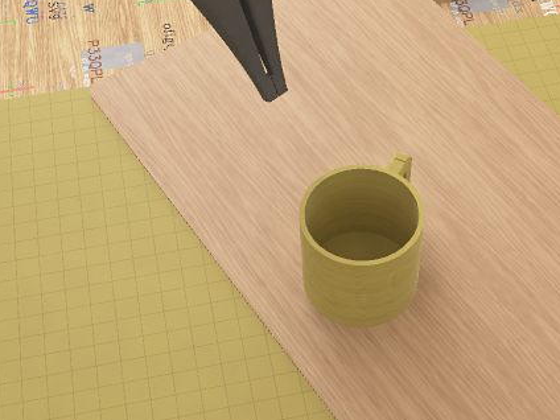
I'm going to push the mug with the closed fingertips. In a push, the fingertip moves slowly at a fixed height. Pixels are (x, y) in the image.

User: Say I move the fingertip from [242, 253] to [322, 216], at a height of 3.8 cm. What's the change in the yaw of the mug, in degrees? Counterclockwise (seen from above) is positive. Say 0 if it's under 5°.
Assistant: -16
